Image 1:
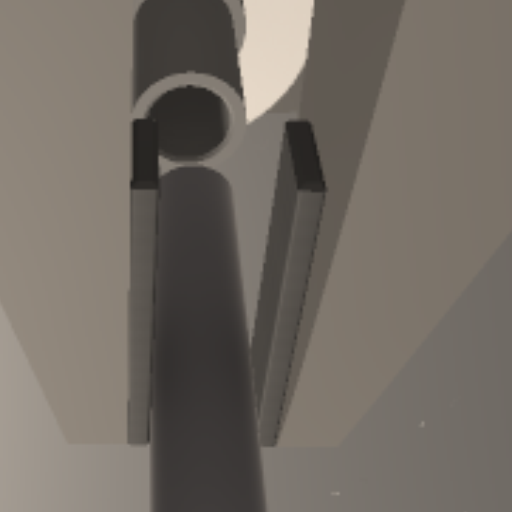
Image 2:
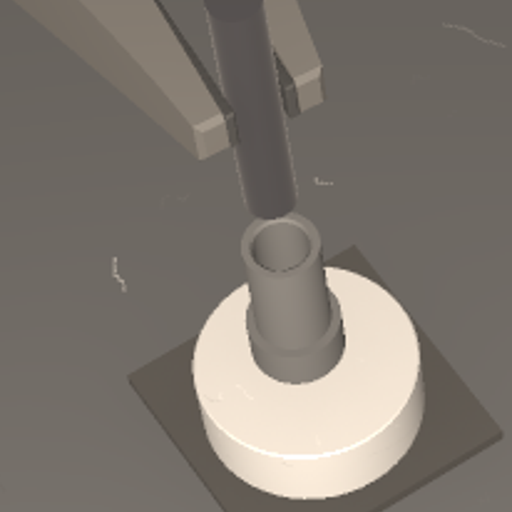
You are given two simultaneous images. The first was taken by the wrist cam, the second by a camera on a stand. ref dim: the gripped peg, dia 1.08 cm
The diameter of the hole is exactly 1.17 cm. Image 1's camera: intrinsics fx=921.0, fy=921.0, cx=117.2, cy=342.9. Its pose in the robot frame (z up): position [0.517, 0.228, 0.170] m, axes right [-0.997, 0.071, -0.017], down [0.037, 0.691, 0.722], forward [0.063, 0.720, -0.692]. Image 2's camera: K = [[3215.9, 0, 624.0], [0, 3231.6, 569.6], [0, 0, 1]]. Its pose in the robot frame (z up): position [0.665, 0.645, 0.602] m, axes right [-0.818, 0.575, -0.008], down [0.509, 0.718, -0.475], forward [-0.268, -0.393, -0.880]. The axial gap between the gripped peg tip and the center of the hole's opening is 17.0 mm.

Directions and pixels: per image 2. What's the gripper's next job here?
It's lined up and straight, so push it straight in.
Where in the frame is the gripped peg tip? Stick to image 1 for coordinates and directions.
[191, 200]
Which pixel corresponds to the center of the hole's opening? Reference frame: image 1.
[188, 125]
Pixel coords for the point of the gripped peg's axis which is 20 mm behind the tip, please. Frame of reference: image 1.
[197, 309]
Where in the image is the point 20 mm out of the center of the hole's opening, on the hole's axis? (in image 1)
[194, 214]
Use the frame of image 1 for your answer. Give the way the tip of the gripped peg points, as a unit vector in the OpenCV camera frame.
[0.02, -0.72, 0.69]
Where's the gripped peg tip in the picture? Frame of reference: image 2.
[270, 197]
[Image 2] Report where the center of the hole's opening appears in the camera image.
[280, 244]
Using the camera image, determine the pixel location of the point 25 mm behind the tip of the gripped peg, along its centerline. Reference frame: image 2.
[256, 121]
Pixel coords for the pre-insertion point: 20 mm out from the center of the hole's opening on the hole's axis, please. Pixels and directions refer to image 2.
[270, 187]
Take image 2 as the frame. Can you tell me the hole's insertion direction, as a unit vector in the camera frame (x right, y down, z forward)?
[0.01, 0.48, 0.88]
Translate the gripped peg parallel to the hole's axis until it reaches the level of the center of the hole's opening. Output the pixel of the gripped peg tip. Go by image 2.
[279, 245]
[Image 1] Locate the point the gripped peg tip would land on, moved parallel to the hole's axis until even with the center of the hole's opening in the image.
[186, 125]
